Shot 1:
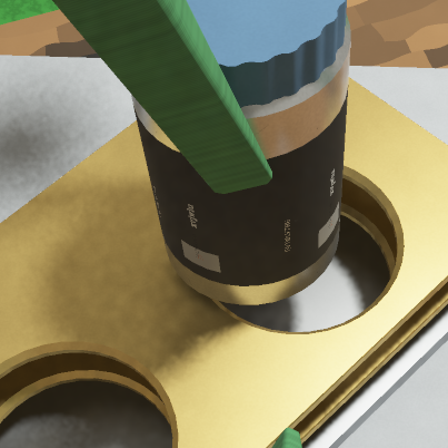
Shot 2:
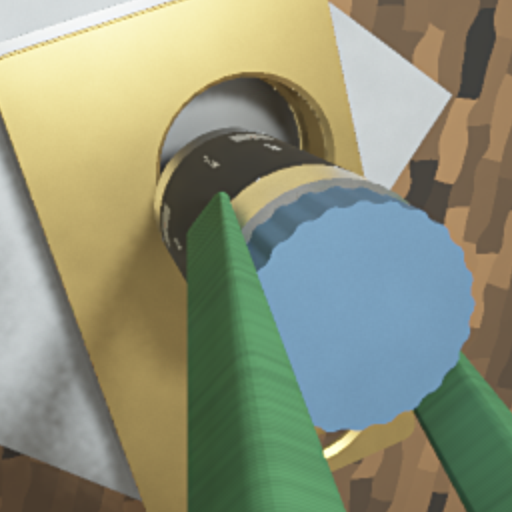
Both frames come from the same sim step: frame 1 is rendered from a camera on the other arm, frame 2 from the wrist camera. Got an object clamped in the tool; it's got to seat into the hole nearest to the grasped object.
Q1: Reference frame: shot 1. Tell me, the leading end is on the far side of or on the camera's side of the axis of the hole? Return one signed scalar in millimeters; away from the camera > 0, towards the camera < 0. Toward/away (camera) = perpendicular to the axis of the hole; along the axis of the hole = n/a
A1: +1.1
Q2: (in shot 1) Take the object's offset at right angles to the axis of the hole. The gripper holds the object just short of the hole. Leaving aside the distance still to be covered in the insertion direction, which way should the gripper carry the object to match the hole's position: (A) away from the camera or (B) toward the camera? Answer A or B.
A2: B
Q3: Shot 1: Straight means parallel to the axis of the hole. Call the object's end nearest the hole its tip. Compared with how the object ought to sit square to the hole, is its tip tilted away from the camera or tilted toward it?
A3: Toward it
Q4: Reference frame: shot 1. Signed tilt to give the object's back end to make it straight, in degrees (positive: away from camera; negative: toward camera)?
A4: -3°
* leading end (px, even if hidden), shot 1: [251, 236]
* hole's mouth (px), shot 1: [296, 240]
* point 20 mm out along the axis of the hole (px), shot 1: [297, 202]
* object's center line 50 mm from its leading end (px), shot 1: [242, 121]
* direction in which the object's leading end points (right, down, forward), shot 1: [0.05, 0.46, 0.88]
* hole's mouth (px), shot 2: [248, 167]
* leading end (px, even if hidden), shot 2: [229, 202]
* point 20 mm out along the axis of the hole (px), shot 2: [271, 181]
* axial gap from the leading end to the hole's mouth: 1.7 mm
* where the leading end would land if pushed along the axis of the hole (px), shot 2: [227, 201]
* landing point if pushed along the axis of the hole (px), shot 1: [252, 239]
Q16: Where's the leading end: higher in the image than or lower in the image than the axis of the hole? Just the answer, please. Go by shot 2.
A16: lower
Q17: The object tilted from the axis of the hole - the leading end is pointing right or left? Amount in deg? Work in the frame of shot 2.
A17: right, 3 deg
